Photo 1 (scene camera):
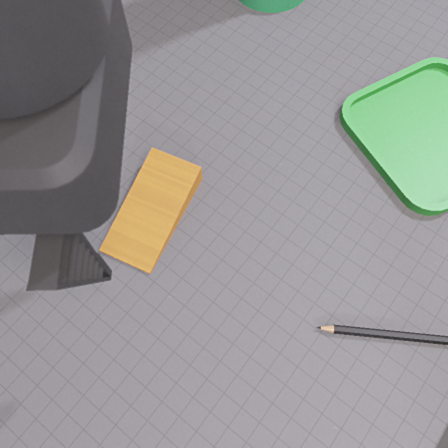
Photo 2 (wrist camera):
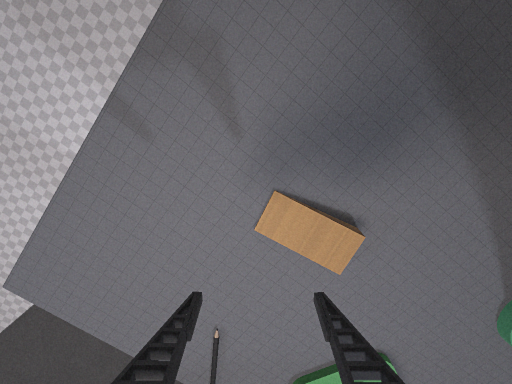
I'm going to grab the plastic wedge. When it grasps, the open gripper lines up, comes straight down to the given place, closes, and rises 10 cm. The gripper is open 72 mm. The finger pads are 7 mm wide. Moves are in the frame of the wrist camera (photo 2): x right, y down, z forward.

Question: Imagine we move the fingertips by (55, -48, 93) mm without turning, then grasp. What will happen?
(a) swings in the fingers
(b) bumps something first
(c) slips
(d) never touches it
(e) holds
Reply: c
